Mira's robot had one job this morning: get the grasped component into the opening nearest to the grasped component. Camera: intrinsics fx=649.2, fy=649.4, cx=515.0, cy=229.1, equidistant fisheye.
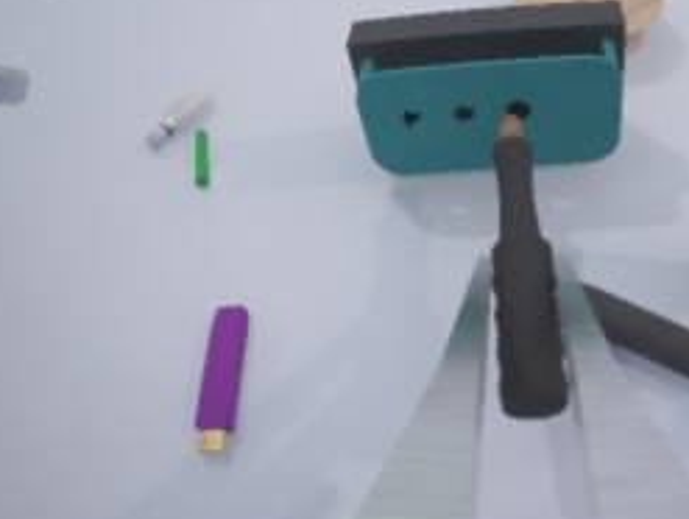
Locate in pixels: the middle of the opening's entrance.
(518,110)
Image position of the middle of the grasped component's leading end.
(509,119)
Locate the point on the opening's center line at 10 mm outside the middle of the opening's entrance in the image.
(519,131)
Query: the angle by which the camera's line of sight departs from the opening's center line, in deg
39°
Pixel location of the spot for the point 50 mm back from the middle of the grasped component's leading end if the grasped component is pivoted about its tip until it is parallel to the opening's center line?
(514,246)
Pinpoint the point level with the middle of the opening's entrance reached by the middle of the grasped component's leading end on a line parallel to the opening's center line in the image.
(509,111)
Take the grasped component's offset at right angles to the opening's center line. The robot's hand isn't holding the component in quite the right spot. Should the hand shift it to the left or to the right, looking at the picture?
It should shift it to the right.
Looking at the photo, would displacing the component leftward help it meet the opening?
No
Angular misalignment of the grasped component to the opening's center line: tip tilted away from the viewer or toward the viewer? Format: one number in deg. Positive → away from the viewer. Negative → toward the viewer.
0
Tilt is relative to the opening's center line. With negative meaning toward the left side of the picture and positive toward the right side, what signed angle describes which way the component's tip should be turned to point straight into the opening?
+2°
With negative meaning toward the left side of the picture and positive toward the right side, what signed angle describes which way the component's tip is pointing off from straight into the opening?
-2°
